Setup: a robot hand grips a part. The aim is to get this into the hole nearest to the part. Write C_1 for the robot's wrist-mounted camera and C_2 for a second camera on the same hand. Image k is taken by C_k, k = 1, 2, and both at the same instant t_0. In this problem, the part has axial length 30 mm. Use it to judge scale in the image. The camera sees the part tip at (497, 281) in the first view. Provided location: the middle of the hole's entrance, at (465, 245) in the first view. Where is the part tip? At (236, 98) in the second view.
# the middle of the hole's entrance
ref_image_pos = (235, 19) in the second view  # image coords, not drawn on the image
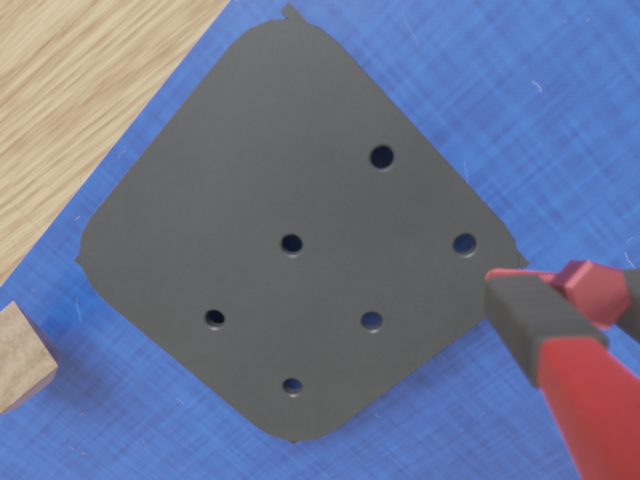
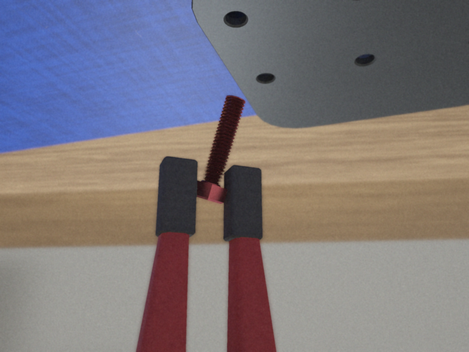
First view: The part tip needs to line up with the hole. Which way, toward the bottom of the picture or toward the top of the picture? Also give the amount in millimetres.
Down, 0.5 mm
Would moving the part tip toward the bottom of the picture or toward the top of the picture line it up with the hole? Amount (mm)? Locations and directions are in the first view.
Down, 0.5 mm
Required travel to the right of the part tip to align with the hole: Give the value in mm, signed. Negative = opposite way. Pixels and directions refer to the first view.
0.3
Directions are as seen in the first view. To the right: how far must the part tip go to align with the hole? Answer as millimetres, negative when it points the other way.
0.3
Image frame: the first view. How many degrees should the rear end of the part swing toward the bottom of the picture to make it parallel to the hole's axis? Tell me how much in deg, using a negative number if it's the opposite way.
20
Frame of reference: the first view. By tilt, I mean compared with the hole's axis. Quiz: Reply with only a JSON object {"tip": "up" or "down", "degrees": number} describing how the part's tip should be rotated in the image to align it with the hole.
{"tip": "up", "degrees": 20}
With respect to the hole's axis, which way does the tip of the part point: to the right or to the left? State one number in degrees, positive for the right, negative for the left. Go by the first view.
-8
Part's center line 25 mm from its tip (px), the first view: (578, 292)
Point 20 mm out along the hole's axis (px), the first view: (488, 272)
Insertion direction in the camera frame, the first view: [0.08, -0.31, 0.95]
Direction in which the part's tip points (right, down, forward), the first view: [-0.07, 0.03, 1.00]
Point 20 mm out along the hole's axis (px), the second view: (235, 77)
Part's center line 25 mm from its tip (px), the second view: (210, 183)
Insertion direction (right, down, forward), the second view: [0.00, -0.95, 0.32]
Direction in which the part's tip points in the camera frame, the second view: [0.28, -0.96, 0.07]
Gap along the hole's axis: 26.4 mm
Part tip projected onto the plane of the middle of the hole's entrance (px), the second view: (236, 20)
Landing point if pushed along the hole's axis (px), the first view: (464, 243)
